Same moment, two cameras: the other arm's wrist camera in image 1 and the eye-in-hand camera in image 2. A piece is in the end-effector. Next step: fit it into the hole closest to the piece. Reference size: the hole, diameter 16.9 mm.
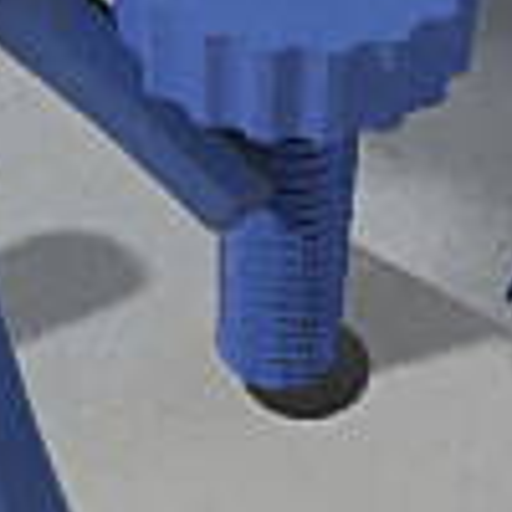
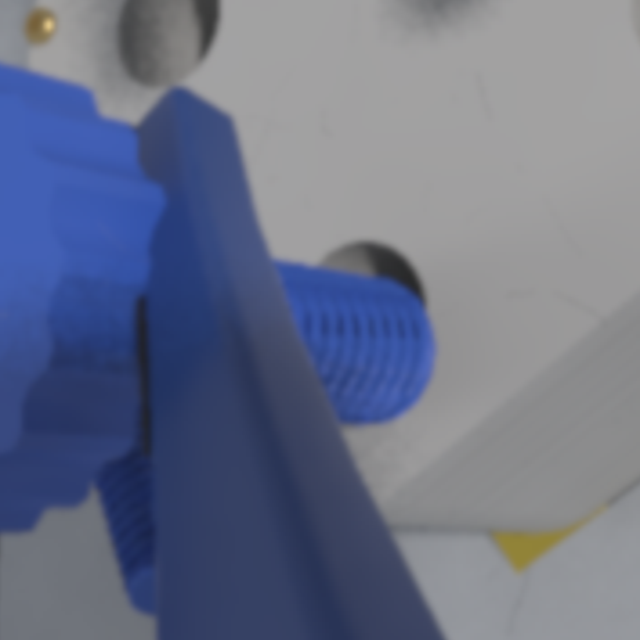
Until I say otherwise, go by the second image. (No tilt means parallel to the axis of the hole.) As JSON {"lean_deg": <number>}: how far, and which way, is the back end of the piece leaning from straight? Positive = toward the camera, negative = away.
{"lean_deg": -2}
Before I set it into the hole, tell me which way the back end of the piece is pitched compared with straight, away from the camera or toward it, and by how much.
Away from the camera by 2°
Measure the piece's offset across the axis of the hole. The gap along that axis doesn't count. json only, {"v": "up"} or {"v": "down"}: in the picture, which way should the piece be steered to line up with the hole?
{"v": "up"}
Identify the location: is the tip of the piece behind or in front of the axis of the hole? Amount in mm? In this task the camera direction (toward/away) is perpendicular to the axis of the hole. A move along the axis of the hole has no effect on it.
in front, 3.3 mm
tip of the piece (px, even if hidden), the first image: (277, 344)
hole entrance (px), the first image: (305, 365)
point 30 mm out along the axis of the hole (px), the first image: (312, 204)
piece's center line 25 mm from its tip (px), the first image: (286, 205)
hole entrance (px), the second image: (358, 317)
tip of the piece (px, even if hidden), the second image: (375, 352)
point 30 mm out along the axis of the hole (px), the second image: (179, 278)
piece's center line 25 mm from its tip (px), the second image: (221, 331)
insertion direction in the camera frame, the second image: [0.69, 0.14, 0.71]
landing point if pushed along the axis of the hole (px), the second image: (377, 353)
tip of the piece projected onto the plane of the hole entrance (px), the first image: (277, 346)
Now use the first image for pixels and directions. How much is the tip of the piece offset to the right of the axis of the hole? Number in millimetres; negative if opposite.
-3.7
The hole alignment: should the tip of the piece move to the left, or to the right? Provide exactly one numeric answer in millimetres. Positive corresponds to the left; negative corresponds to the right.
-3.7
